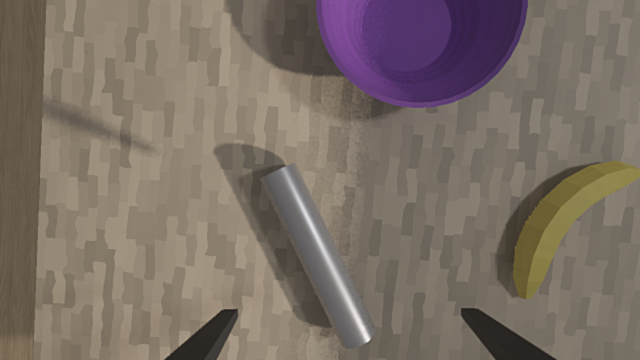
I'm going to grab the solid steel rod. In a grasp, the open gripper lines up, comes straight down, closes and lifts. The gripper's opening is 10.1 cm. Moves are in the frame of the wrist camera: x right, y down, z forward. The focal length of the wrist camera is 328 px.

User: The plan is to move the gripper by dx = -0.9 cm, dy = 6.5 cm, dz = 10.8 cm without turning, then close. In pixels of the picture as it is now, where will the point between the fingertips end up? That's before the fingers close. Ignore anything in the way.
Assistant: [325, 339]

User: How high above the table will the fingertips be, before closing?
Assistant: 1.0 cm

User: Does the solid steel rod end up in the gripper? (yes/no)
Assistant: no

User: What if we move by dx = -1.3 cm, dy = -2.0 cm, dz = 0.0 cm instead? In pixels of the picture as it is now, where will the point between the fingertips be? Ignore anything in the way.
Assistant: [320, 268]

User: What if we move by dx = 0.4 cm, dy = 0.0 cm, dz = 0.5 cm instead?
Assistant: [355, 308]

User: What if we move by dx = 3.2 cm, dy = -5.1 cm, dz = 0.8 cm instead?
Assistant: [414, 198]

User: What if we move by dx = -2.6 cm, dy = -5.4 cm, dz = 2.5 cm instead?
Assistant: [296, 191]

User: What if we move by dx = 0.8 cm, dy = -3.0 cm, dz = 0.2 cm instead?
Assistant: [365, 244]

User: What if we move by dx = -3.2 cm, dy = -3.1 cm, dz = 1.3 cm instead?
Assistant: [281, 239]

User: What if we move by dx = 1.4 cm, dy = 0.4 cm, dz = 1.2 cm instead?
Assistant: [374, 309]
